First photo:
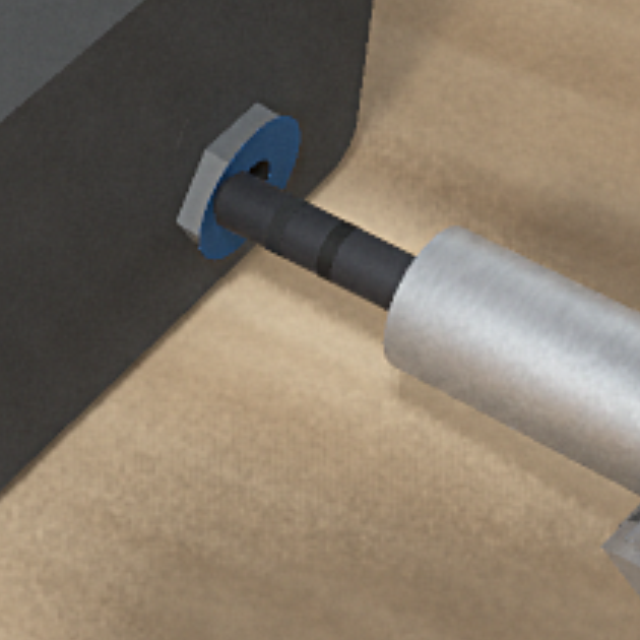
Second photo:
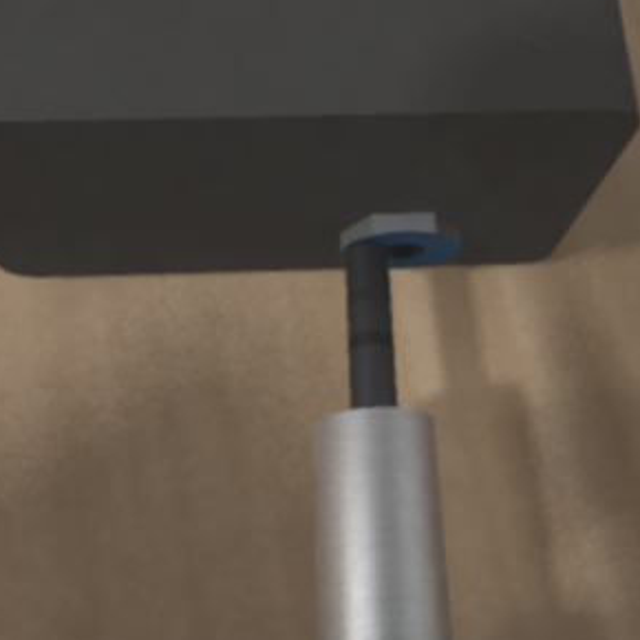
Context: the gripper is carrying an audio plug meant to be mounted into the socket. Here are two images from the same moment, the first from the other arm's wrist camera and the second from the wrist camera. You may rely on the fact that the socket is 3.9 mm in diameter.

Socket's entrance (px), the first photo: (249,188)
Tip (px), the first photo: (225,194)
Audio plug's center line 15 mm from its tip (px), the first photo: (443,304)
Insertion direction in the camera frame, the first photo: [-0.75, -0.47, 0.47]
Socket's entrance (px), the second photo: (401,251)
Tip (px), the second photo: (366,247)
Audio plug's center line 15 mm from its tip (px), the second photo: (375,438)
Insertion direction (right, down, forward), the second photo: [-0.04, -0.91, 0.41]
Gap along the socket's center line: 0.3 mm
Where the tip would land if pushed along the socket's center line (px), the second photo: (366,243)
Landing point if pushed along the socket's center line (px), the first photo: (221,192)

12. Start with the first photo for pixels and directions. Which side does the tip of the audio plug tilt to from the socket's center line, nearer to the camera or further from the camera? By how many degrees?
5° further

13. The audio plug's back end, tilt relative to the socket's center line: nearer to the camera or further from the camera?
Nearer

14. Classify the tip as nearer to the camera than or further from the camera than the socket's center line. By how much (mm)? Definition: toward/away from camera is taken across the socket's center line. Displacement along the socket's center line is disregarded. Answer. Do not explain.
3.5 mm nearer

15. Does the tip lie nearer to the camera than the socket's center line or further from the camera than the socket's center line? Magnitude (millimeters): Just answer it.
3.5 mm nearer
